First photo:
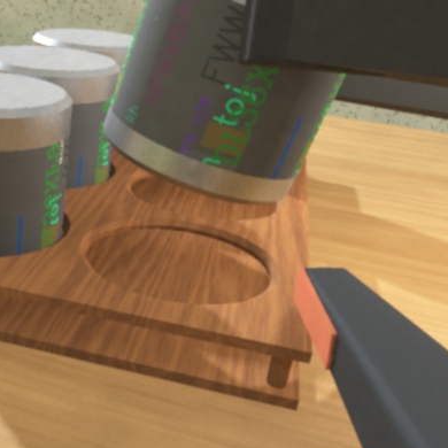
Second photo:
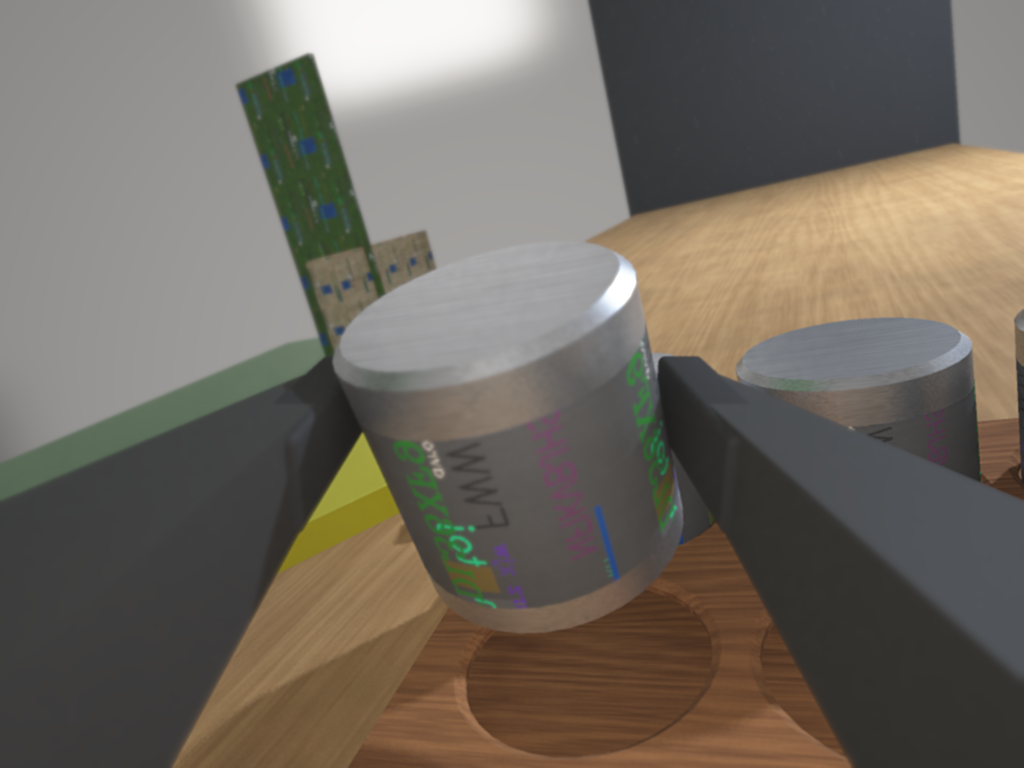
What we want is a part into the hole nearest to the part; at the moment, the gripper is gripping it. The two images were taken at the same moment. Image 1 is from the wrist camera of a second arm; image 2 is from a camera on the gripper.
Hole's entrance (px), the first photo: (178, 256)
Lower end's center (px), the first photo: (192, 163)
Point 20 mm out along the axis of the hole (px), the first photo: (188, 190)
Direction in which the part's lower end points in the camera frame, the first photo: [-0.29, 0.84, 0.45]
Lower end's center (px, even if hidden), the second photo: (554, 534)
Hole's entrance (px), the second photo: (583, 648)
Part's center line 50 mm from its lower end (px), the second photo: (483, 315)
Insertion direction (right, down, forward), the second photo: [0.24, 0.94, 0.26]
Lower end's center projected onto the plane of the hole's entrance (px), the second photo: (583, 647)
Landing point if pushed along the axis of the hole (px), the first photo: (177, 255)
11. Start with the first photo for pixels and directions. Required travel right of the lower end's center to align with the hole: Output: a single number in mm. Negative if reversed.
0.3
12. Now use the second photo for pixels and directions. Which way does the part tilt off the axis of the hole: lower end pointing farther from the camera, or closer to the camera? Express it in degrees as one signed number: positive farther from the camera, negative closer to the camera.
12
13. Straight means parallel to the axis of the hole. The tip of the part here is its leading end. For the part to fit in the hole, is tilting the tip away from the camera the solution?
No
